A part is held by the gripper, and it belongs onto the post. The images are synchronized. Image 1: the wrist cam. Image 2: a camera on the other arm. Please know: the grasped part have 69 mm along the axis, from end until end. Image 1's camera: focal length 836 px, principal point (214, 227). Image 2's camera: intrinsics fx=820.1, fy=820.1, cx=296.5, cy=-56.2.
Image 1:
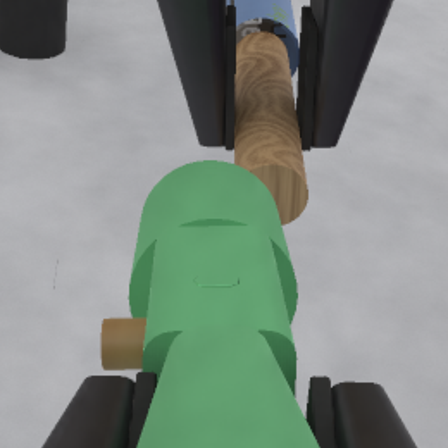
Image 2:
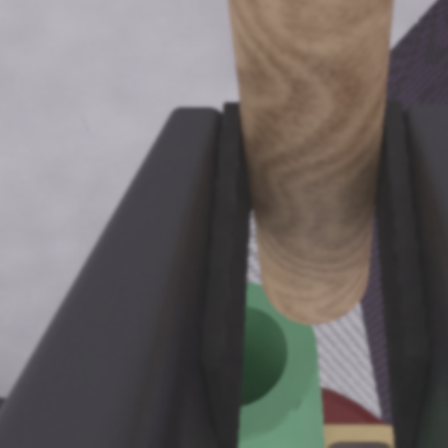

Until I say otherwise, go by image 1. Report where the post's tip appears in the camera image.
(271, 196)
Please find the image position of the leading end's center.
(209, 226)
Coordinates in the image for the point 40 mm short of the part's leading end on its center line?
(218, 391)
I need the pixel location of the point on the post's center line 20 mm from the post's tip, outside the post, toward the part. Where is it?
(277, 279)
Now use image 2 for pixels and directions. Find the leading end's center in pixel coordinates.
(234, 354)
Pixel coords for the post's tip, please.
(313, 269)
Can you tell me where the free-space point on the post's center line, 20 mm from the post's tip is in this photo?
(314, 342)
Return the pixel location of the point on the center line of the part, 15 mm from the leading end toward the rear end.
(246, 427)
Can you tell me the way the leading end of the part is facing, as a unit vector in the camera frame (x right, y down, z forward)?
[-0.06, -0.85, -0.53]
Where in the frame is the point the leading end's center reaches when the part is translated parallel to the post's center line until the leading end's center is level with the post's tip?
(224, 305)
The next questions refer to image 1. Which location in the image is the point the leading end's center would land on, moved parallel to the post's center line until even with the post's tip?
(211, 175)
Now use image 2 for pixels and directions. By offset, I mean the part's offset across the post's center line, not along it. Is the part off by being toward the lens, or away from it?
Toward the lens, 2.4 mm.
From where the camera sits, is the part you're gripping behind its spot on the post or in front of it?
In front
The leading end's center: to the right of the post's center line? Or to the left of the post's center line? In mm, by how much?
left, 9.2 mm
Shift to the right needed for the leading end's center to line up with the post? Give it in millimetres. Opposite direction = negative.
9.2
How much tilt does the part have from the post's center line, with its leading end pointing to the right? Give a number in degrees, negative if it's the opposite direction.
-1
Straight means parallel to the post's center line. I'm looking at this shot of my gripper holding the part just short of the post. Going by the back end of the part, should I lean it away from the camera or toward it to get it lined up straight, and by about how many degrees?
Away from the camera, 13°
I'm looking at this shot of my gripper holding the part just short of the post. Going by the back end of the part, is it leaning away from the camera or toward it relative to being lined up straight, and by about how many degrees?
Toward the camera, 13°
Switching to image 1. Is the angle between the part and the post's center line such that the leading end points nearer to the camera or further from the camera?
further
